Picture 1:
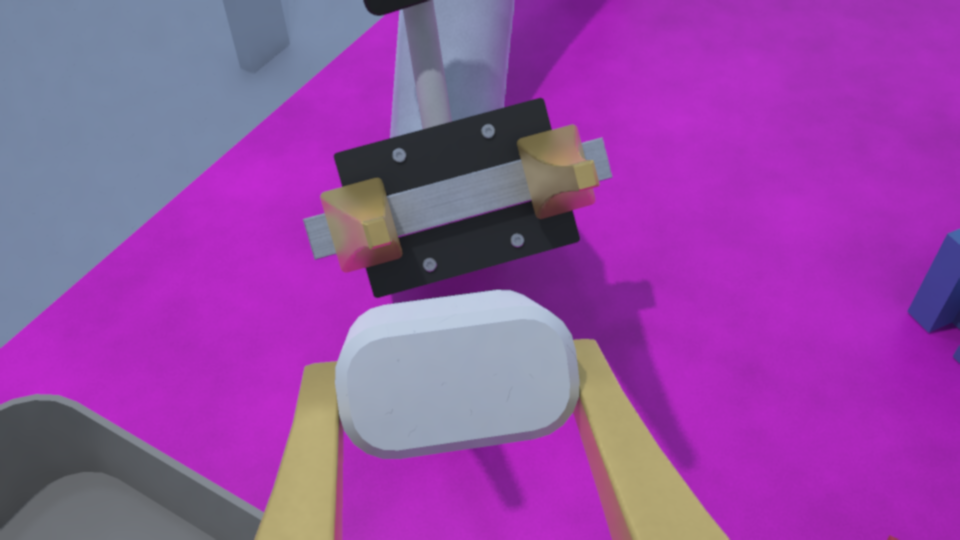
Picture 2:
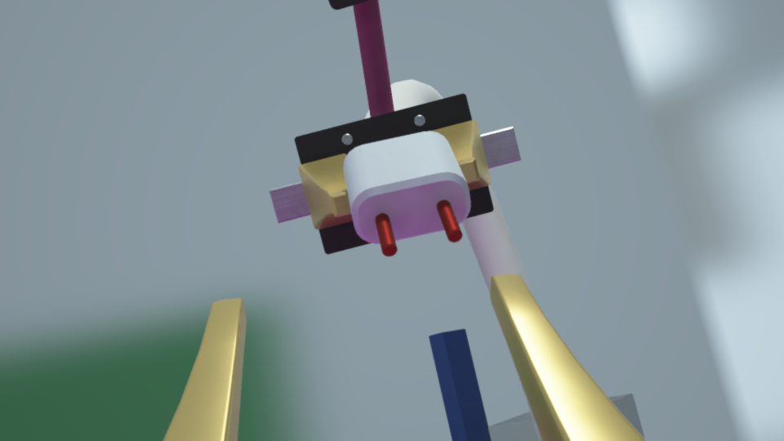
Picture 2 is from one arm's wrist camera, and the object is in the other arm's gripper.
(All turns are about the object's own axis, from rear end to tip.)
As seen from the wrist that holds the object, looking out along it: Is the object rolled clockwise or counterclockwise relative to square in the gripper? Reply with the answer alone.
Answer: counterclockwise
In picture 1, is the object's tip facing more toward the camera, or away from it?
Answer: away
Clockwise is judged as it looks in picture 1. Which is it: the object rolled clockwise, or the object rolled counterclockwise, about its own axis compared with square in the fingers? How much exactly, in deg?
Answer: counterclockwise, 3°
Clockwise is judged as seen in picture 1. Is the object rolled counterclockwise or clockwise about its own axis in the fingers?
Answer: counterclockwise
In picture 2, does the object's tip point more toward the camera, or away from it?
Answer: toward
